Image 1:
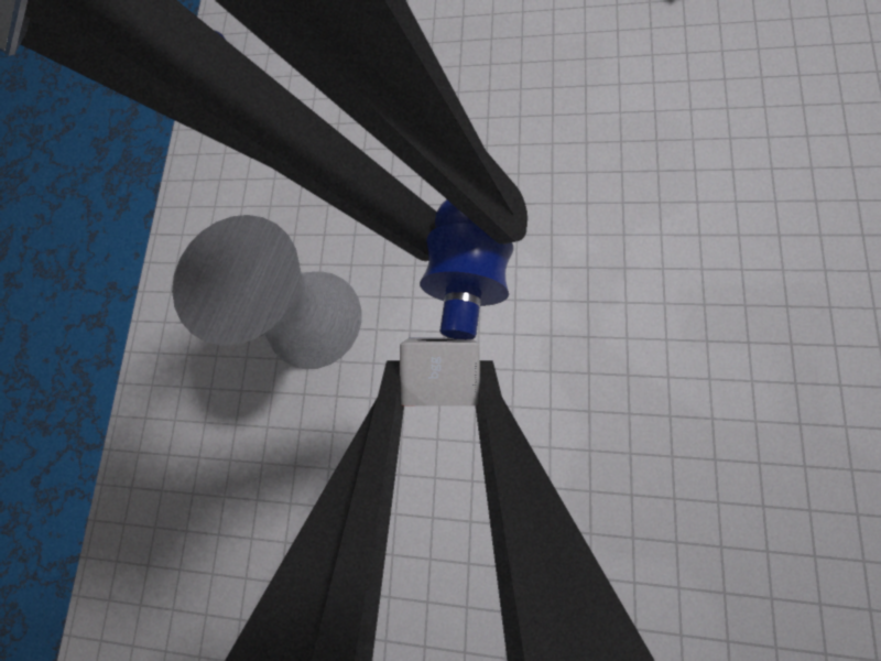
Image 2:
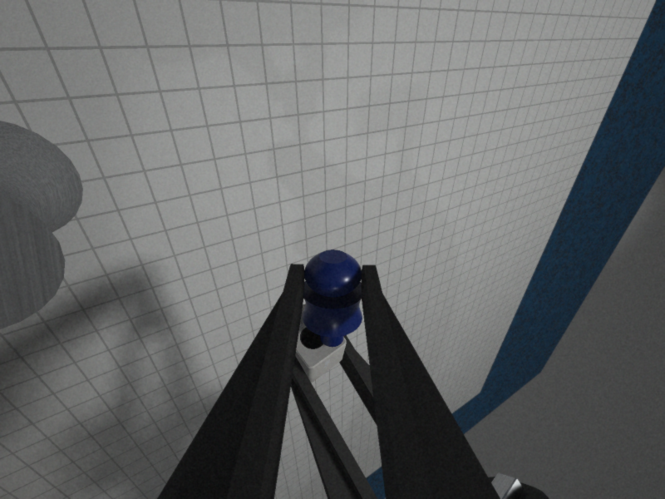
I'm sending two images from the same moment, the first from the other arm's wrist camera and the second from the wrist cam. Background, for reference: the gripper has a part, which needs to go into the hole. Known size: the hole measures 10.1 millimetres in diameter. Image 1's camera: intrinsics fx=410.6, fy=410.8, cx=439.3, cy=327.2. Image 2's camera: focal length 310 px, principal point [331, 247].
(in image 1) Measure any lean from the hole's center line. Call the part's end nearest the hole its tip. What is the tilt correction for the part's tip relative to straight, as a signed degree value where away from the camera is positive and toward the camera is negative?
+17°

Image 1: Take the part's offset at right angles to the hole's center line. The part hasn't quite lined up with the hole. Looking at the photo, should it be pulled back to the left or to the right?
It should be pulled back to the left.

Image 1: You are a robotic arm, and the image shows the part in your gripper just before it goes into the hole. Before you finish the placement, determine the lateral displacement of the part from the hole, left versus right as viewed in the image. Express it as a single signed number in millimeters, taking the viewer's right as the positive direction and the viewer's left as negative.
+5.6 mm

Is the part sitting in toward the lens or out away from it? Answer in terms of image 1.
in

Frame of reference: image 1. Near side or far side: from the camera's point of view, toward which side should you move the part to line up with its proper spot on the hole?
Far side

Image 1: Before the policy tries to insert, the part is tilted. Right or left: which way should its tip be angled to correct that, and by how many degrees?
Right, 8 degrees

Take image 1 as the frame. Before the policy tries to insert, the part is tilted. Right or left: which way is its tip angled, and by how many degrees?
Left, 8 degrees
